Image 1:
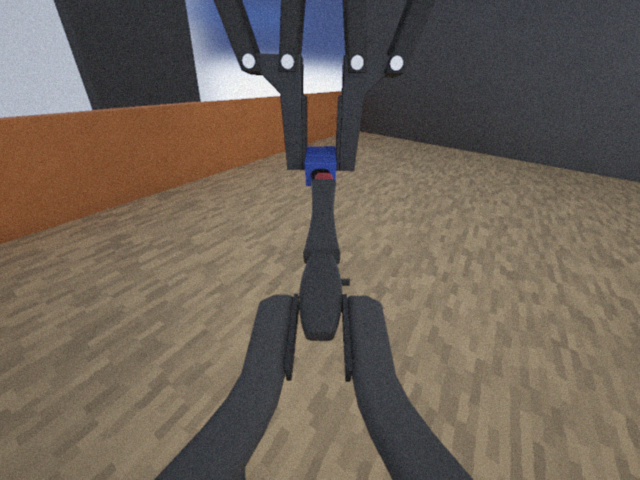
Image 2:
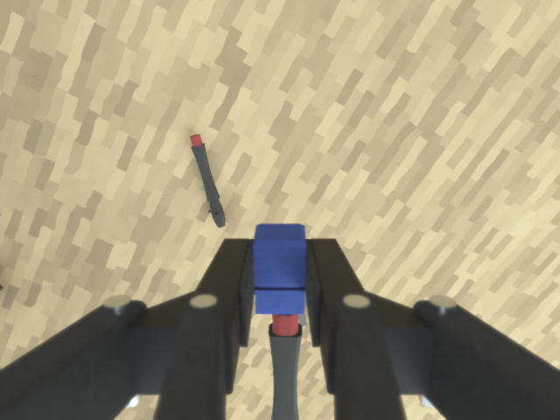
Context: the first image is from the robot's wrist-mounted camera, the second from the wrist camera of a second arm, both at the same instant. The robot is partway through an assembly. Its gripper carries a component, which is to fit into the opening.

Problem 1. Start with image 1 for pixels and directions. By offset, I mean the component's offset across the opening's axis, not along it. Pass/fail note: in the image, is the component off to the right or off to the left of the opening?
Off to the right
